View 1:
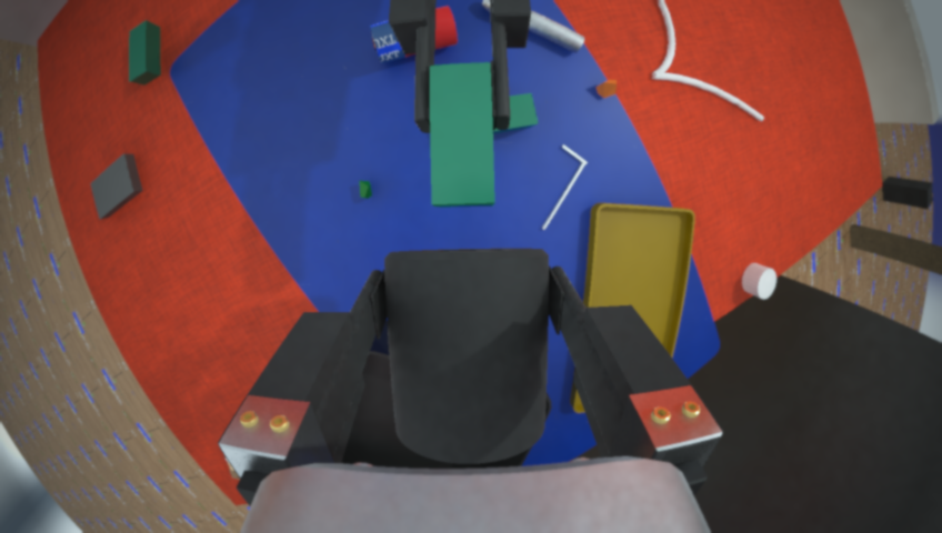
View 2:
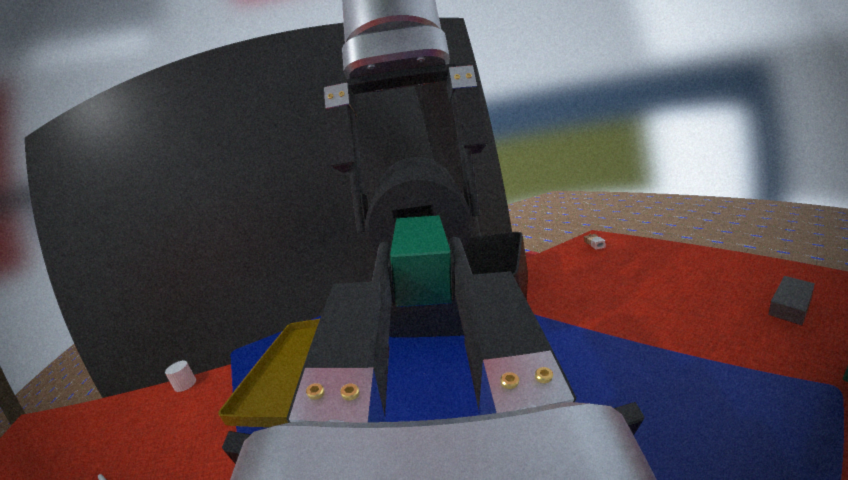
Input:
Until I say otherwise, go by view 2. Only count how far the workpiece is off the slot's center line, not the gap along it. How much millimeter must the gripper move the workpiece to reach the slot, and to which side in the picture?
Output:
2.3 mm to the left

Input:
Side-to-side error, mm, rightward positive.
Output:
2.3 mm

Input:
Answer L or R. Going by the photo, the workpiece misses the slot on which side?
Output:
R

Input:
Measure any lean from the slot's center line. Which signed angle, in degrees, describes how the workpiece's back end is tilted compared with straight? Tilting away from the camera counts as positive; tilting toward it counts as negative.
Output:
-4°

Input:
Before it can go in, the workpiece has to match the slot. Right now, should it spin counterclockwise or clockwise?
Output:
counterclockwise
